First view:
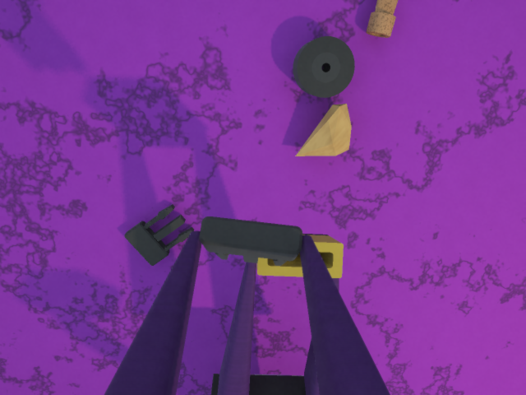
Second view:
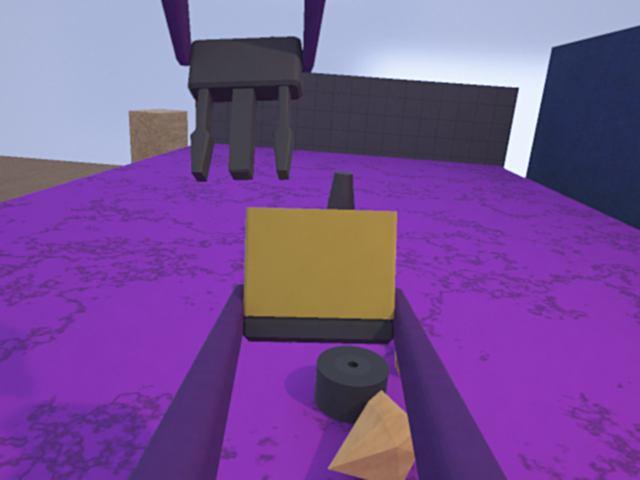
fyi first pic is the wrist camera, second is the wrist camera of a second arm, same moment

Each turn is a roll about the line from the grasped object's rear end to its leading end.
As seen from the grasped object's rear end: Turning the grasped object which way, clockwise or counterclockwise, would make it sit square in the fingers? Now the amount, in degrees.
5° counterclockwise
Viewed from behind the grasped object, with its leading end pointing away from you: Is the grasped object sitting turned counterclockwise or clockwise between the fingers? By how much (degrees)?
5° clockwise
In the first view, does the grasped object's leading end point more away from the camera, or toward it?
away
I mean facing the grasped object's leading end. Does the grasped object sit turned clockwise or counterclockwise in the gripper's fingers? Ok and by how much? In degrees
5° counterclockwise
